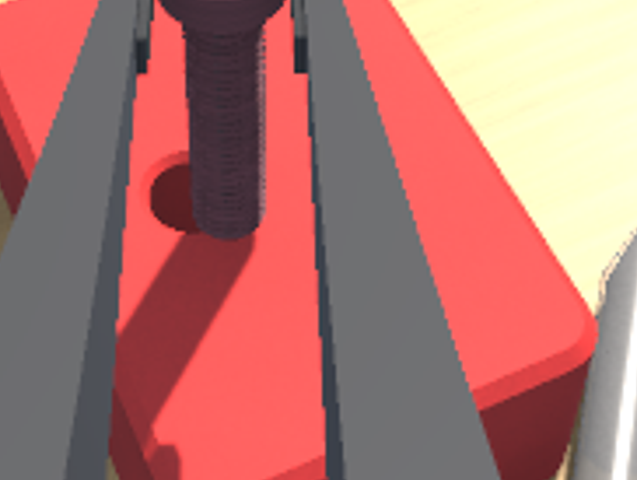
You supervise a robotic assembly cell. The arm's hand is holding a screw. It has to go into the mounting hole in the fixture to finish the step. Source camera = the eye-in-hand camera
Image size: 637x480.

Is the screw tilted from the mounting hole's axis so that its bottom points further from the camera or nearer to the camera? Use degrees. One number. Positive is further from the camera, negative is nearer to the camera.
-1
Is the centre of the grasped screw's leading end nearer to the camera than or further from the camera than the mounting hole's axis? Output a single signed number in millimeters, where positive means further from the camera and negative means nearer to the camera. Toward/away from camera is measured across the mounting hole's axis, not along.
-5.1
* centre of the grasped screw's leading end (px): (229, 210)
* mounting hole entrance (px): (188, 191)
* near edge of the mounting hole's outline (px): (189, 227)
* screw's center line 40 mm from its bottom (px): (223, 8)
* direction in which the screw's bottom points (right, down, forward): [0.00, 0.73, 0.68]
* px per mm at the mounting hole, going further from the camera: 6.3
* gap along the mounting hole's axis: 3.0 mm
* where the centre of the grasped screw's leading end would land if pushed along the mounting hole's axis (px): (229, 222)
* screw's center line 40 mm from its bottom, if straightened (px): (226, 14)
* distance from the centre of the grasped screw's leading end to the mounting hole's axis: 7.3 mm
